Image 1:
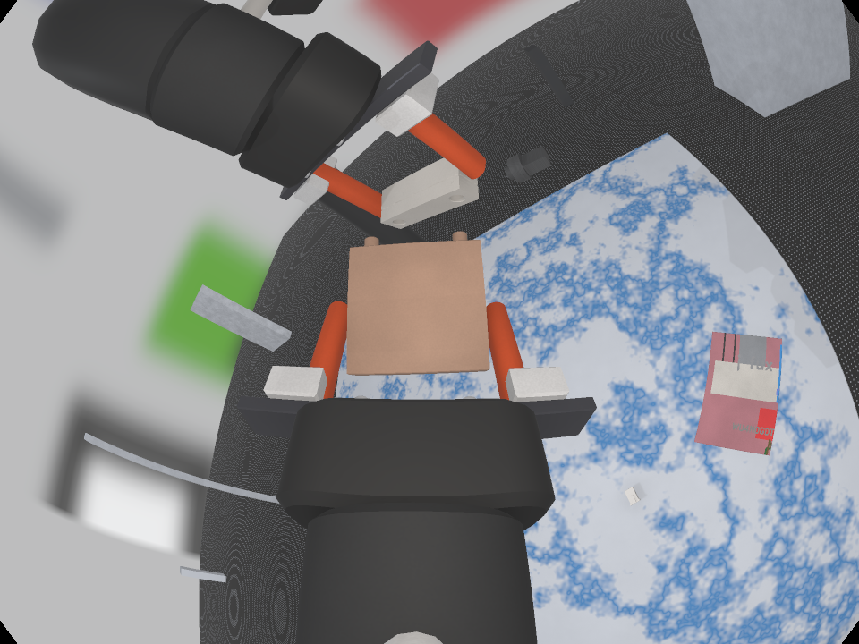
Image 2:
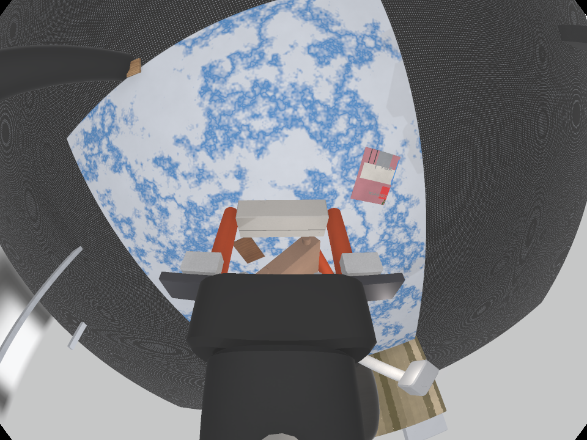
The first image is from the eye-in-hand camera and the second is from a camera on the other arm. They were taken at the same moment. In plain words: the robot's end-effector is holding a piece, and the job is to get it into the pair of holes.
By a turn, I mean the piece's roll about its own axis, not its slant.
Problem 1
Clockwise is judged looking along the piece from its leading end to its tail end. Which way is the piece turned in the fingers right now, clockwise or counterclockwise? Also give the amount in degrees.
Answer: clockwise, 5 deg
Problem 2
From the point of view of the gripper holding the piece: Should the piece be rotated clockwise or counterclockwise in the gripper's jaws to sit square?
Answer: clockwise
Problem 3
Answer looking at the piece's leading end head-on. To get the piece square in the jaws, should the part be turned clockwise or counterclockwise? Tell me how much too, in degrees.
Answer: counterclockwise, 5 deg
